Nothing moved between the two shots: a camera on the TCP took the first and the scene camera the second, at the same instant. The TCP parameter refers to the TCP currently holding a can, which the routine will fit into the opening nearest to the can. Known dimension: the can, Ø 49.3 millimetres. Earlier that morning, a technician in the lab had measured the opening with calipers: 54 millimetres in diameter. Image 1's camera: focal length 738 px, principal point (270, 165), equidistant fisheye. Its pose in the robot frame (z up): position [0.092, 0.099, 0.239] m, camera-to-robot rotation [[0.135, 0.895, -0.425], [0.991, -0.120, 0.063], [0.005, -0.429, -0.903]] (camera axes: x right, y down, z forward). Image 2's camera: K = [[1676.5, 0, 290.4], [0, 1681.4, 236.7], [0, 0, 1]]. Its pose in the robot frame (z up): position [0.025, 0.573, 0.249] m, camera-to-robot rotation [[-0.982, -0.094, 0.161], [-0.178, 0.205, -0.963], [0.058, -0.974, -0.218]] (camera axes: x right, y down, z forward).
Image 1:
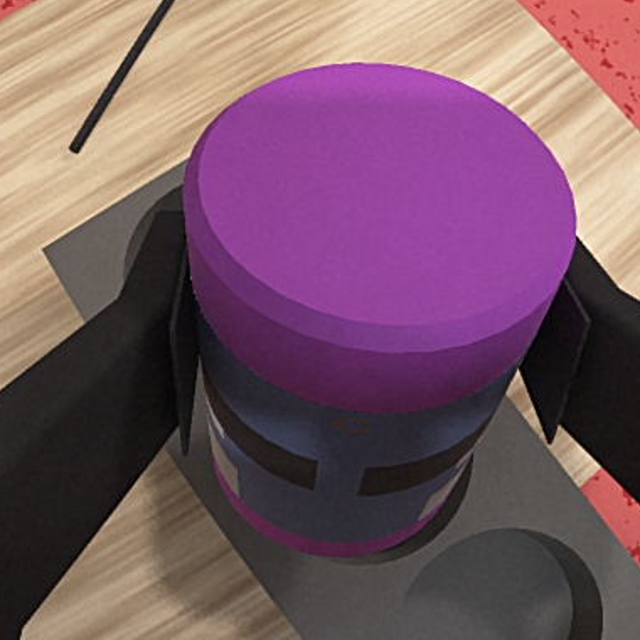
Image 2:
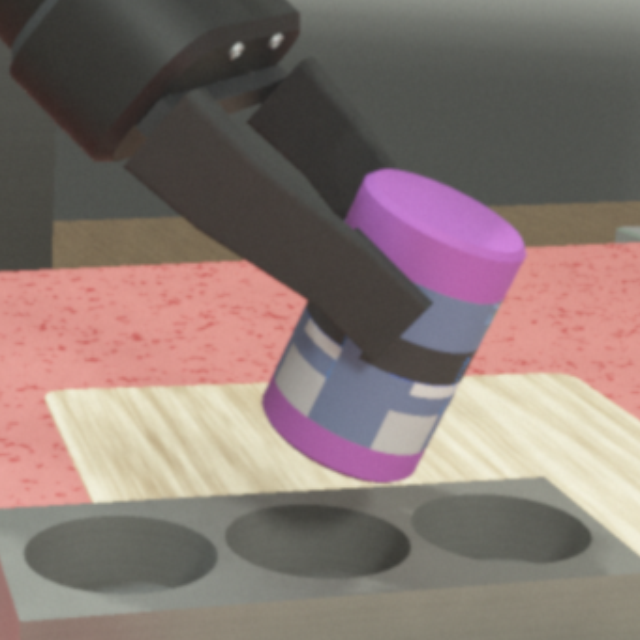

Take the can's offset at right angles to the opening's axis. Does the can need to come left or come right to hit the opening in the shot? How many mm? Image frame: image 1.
Right, 9 mm
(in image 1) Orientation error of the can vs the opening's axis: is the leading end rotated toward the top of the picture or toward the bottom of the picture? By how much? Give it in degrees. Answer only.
Down, 22 degrees
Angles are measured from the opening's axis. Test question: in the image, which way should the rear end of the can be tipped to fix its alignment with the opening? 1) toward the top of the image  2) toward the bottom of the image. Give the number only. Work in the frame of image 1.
2
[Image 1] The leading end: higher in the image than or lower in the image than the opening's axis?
Higher
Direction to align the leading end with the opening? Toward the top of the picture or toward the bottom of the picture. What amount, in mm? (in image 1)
Down, 1 mm
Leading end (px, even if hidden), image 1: (335, 445)
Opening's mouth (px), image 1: (364, 455)
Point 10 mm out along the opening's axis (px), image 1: (369, 453)
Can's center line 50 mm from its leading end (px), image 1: (364, 298)
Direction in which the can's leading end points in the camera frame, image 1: [-0.01, 0.73, 0.68]
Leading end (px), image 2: (336, 436)
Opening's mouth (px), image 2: (317, 539)
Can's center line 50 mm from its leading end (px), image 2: (409, 289)
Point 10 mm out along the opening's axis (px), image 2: (320, 507)
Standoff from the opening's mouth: 28 mm
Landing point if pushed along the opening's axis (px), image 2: (330, 528)
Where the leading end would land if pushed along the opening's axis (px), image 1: (325, 452)
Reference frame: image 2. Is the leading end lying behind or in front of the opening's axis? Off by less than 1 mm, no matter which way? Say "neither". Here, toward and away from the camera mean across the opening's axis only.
Behind
